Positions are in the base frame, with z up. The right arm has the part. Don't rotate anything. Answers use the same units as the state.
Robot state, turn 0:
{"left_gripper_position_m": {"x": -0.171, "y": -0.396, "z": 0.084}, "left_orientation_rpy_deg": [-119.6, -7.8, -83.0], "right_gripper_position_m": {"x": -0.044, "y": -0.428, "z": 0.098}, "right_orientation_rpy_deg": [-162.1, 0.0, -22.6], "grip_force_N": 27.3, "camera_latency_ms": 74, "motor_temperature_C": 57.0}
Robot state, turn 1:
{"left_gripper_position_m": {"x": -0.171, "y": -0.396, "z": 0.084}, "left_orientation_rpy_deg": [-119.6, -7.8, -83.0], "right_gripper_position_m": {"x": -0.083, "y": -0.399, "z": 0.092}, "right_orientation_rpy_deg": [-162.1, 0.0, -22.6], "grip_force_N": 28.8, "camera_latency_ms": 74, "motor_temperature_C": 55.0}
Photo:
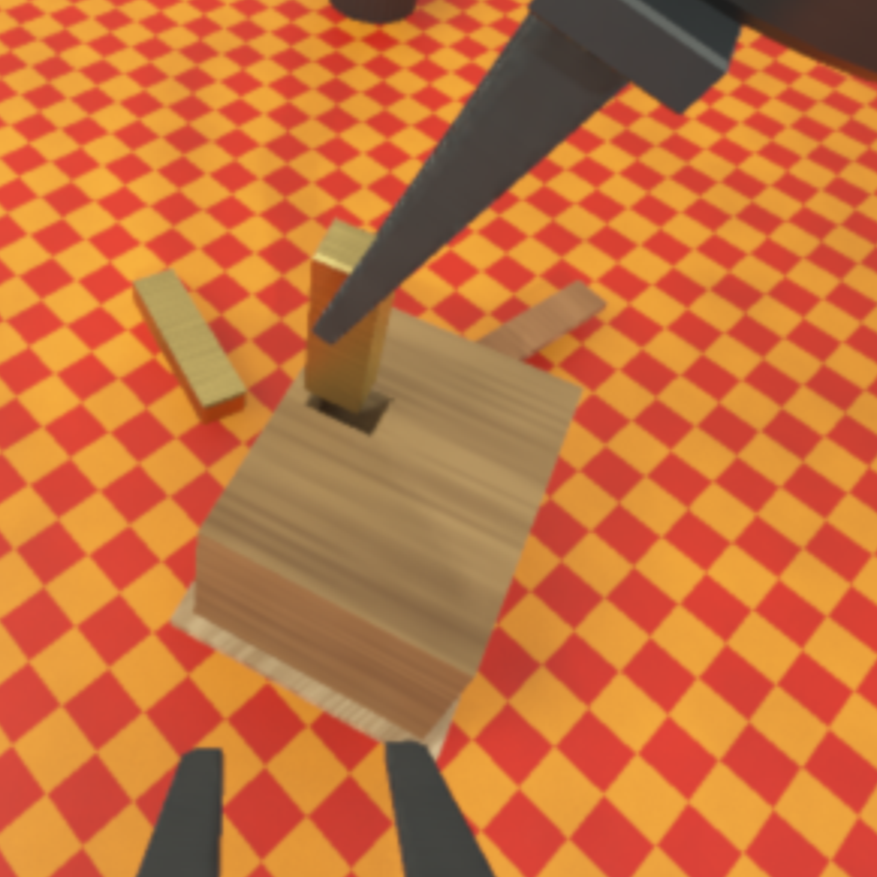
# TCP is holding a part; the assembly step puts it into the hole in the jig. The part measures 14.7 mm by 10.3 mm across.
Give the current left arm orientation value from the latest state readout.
[-119.6, -7.8, -83.0]
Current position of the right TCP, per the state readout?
{"x": -0.083, "y": -0.399, "z": 0.092}
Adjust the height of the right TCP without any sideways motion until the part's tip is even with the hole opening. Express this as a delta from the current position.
{"x": 0.000, "y": 0.000, "z": -0.003}
